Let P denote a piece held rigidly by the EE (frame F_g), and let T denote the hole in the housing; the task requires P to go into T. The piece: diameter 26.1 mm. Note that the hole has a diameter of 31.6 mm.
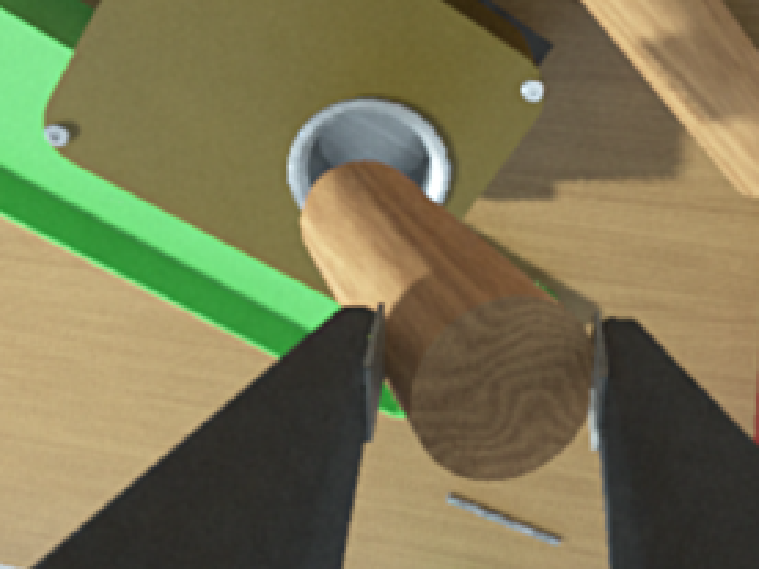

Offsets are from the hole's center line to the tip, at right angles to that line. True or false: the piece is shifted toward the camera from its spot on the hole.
True
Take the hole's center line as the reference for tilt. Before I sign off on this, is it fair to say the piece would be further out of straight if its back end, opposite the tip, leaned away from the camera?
No
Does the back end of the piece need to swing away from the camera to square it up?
Yes
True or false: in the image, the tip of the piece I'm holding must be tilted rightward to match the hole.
True
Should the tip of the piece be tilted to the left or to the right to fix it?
The tip should be tilted to the right.
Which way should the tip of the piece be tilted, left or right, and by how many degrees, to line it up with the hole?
Right, 14 degrees
